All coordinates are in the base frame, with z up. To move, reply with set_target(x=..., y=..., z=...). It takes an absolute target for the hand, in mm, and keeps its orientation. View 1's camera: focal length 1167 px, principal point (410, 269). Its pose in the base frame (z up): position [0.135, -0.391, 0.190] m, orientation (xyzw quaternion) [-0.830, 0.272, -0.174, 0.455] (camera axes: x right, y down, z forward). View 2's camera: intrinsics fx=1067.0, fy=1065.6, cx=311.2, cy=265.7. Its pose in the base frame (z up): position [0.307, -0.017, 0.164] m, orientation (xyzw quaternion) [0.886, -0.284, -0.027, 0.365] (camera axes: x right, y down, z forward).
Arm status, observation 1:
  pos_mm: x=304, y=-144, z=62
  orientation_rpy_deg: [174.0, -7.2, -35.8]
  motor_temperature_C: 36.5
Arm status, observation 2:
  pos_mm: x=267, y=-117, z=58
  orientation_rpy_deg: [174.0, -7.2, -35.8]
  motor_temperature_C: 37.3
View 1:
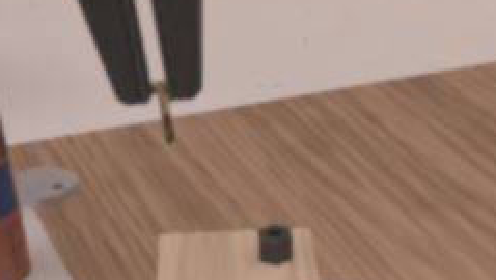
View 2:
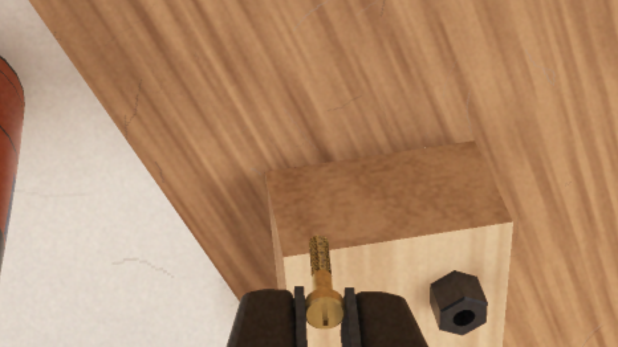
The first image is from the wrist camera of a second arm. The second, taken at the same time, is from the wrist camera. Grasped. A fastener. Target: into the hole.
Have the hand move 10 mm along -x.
set_target(x=257, y=-117, z=58)
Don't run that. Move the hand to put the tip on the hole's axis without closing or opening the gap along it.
set_target(x=275, y=-159, z=58)
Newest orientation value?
[174.0, -7.2, -35.8]
